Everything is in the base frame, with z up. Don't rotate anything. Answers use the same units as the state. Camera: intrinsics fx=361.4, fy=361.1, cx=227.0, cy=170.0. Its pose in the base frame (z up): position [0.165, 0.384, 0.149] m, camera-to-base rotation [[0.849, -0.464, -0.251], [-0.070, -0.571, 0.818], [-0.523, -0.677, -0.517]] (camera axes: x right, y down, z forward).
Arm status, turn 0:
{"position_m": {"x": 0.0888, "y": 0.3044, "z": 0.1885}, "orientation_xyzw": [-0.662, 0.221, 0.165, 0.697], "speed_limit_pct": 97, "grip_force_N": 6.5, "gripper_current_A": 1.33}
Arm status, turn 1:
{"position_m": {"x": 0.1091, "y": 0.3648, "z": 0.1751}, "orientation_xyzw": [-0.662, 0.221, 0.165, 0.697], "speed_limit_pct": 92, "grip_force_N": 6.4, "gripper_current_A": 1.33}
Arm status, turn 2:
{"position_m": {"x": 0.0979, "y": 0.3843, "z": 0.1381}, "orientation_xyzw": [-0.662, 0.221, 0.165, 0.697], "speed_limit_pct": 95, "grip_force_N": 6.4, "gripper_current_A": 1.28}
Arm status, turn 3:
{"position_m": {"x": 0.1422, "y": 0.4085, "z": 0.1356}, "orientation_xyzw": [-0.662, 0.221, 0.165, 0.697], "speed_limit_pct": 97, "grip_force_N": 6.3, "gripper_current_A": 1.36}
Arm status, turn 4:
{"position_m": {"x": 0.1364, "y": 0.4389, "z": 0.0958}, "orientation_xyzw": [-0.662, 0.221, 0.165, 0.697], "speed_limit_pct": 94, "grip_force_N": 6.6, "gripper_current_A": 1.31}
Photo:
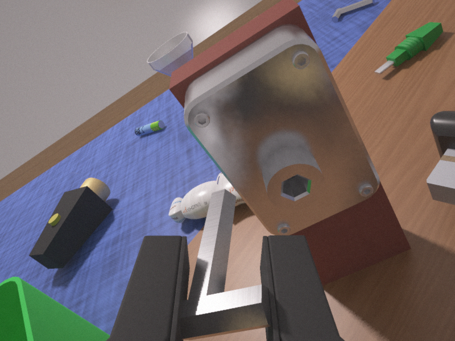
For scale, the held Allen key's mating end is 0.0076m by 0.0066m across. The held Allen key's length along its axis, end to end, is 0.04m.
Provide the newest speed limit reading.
94%
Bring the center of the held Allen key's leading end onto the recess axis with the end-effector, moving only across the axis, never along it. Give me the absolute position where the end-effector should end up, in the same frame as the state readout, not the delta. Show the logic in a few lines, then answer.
Now at {"x": 0.1364, "y": 0.4389, "z": 0.0958}
Move by {"x": 0.0175, "y": 0.0000, "z": -0.0116}
x: 0.1364 + 0.0175 = 0.1539
y: 0.4389 + 0.0000 = 0.4389
z: 0.0958 - 0.0116 = 0.0842
Answer: {"x": 0.1539, "y": 0.4389, "z": 0.0842}
